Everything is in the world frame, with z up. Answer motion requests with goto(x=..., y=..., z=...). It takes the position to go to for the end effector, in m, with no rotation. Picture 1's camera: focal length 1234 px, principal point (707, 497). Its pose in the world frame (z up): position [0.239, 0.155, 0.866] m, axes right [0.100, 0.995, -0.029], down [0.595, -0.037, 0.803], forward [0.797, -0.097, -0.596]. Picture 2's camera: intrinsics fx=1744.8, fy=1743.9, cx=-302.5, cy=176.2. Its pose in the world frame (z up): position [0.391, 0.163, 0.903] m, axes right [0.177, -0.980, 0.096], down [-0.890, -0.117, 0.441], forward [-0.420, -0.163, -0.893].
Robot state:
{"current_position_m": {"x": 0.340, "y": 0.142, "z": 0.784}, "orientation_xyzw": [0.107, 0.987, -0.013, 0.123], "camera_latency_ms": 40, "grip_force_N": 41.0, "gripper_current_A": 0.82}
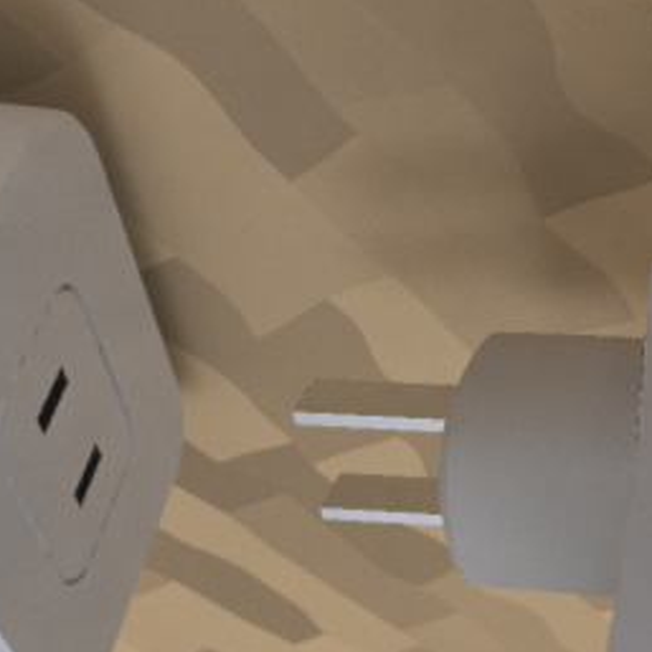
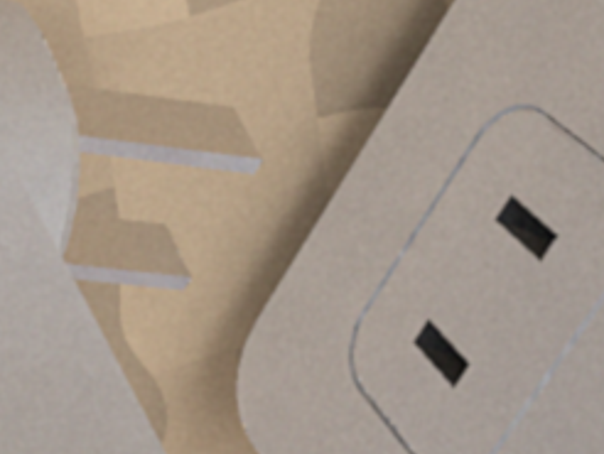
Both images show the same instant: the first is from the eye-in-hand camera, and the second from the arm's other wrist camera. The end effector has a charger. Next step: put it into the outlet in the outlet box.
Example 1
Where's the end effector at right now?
{"x": 0.340, "y": 0.142, "z": 0.784}

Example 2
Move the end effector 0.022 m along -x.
goto(x=0.318, y=0.142, z=0.784)

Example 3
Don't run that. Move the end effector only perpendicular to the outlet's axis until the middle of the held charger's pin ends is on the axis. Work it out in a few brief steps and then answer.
Now at {"x": 0.340, "y": 0.142, "z": 0.784}
Move by {"x": 0.001, "y": 0.000, "z": 0.001}
x: 0.340 + 0.001 = 0.341
y: 0.142 + 0.000 = 0.142
z: 0.784 + 0.001 = 0.785
Final answer: goto(x=0.341, y=0.142, z=0.785)
